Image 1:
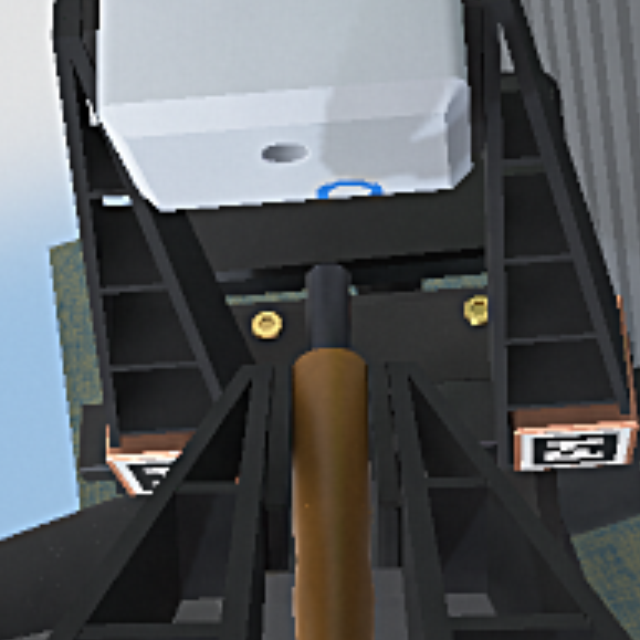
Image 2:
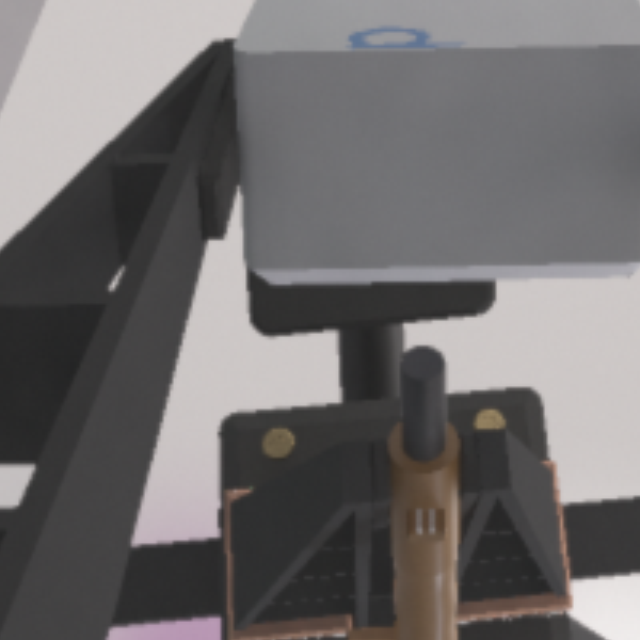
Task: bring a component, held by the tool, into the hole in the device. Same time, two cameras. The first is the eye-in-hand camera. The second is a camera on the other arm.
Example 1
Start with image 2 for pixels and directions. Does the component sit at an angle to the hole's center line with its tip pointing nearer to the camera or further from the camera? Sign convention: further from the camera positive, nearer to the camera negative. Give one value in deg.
-21

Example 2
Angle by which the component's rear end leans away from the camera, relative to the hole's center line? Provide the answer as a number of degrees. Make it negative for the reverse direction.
21

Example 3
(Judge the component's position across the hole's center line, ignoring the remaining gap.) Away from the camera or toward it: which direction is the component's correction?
Away from the camera.

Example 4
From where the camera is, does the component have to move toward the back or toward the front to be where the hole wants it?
back
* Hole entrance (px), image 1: (285, 154)
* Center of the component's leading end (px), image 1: (328, 277)
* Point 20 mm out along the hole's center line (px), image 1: (292, 368)
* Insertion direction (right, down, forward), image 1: [-0.04, -0.93, 0.36]
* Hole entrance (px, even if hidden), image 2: (455, 226)
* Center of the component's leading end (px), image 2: (422, 362)
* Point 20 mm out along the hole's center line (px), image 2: (459, 438)
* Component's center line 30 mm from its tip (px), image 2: (425, 578)
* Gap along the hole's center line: 10.6 mm
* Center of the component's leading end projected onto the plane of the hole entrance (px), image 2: (419, 245)
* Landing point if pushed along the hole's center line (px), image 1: (323, 168)

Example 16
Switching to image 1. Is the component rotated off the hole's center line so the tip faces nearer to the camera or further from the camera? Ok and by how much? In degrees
Further, 21 degrees

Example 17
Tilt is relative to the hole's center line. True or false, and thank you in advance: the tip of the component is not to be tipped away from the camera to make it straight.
True
